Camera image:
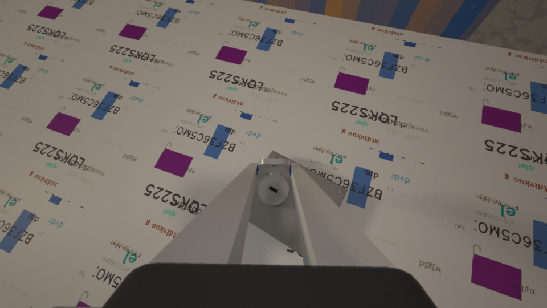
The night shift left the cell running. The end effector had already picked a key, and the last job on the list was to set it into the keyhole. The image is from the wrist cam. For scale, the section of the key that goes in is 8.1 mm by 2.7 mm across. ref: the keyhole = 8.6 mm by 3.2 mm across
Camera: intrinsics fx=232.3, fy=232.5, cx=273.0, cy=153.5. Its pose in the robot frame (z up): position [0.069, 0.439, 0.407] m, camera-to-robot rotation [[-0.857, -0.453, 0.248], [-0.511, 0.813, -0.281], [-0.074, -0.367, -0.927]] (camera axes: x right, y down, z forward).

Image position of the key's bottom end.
[273, 176]

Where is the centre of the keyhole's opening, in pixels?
[273, 189]

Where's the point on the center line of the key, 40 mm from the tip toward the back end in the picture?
[274, 161]

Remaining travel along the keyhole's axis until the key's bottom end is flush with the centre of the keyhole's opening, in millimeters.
Can't tell exactly when looking along the axis: roughly 15 to 37 mm. A look from the side would help.

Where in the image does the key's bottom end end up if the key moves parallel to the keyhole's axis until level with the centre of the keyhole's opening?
[276, 185]

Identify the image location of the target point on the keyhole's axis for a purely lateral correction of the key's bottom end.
[270, 181]

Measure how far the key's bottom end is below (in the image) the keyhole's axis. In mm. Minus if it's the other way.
-3.9

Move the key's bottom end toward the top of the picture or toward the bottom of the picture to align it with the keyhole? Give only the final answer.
down

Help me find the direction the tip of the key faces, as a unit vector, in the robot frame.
[0.09, -0.01, -1.00]

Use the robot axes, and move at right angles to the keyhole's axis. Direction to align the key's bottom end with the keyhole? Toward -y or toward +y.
+y

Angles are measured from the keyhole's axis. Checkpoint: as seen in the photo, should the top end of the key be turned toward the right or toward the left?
left

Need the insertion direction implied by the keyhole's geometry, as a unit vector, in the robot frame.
[0.00, 0.00, -1.00]

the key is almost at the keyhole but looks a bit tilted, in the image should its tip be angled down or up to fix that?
its tip should be angled down.

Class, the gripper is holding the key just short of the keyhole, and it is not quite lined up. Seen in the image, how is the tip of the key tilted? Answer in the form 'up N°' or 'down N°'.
up 3°

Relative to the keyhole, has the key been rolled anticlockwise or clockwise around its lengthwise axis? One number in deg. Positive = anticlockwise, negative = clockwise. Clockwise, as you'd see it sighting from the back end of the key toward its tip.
30

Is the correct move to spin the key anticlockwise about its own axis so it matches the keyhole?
no

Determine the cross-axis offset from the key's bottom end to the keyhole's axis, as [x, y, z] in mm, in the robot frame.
[0.3, 4.7, 0.0]

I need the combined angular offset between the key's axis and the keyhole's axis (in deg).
5°
